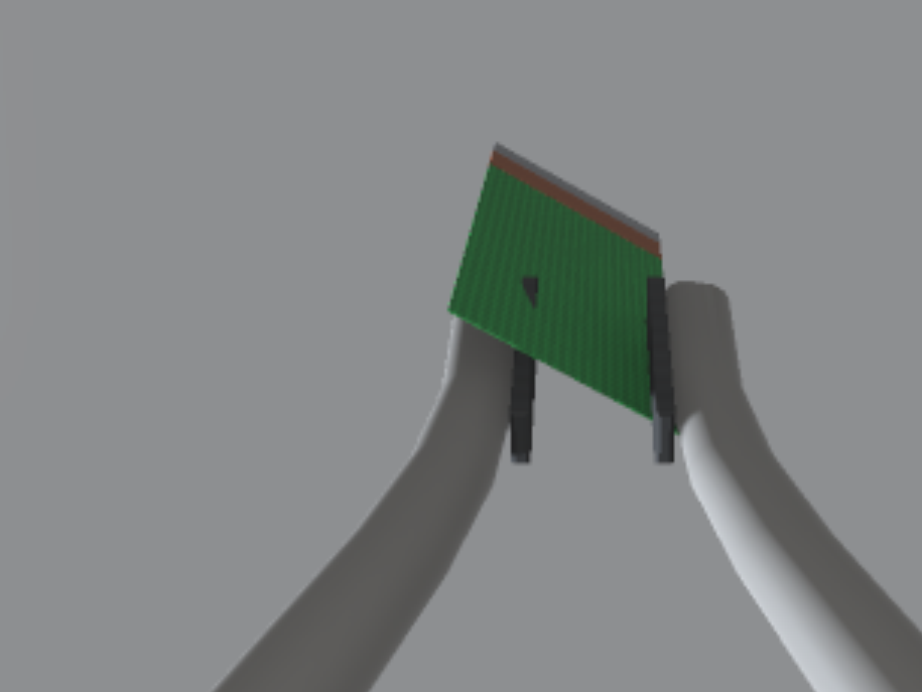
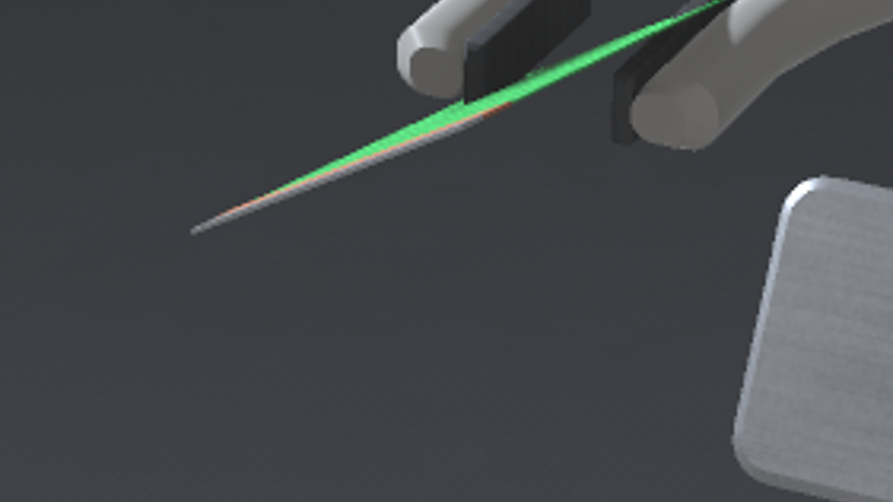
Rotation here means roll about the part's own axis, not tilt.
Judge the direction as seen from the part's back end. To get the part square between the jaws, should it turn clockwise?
No
